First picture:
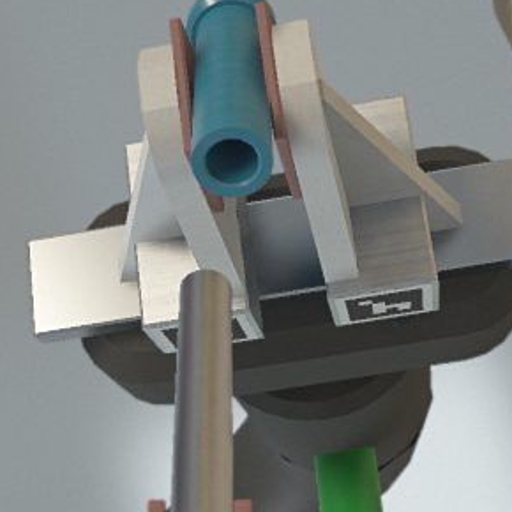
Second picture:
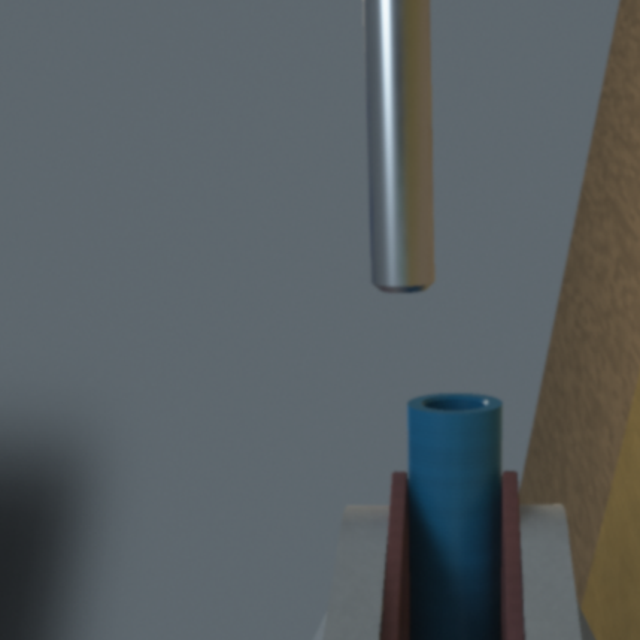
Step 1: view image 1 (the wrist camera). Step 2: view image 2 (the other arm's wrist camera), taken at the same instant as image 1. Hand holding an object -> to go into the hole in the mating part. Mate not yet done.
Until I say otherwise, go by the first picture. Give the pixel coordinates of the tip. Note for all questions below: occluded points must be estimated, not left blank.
(205, 285)

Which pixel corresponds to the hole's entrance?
(232, 163)

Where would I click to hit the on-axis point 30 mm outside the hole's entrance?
(233, 332)

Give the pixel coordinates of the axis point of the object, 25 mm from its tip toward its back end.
(202, 457)

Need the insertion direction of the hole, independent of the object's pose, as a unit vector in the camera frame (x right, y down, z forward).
[-0.02, -0.62, 0.78]

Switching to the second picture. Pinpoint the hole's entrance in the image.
(455, 402)

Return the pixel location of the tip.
(403, 289)

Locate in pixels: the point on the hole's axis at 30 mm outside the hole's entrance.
(454, 92)

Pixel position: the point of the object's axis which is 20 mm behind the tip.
(397, 59)

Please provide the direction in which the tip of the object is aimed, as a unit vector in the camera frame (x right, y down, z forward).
[0.00, 0.98, 0.20]

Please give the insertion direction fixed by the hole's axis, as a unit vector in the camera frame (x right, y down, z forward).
[0.00, 0.99, 0.15]

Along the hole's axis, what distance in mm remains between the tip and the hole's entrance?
12.1 mm

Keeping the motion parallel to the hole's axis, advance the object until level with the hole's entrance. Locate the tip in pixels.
(404, 420)

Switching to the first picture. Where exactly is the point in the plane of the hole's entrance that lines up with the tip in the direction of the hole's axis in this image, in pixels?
(207, 222)

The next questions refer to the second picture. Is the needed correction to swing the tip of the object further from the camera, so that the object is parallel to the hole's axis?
No

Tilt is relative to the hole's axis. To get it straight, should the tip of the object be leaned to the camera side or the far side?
Lean it 2.8° to the camera side.

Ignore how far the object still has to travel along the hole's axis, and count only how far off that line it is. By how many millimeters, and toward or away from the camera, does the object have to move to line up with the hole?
7.2 mm away from the camera.

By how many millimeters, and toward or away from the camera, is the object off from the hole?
7.2 mm toward the camera.

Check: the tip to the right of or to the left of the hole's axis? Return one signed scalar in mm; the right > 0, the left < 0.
-4.8
